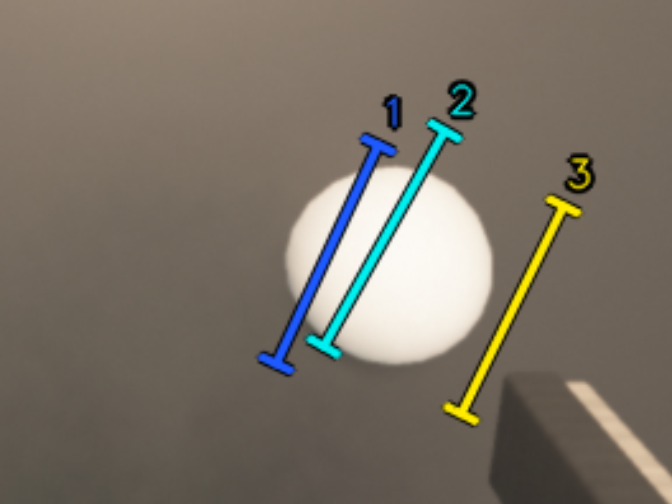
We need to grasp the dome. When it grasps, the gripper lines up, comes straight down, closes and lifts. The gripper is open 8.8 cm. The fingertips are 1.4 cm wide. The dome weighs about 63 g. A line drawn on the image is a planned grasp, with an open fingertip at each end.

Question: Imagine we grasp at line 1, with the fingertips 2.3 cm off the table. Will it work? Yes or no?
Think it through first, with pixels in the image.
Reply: Open fingertips: (276, 363) and (378, 145)
Way in: clear.
The fingers overlap it by 0.5 cm from their tips.
They meet a corner or a slope.
That's too steep for friction to hold.
Answer: No
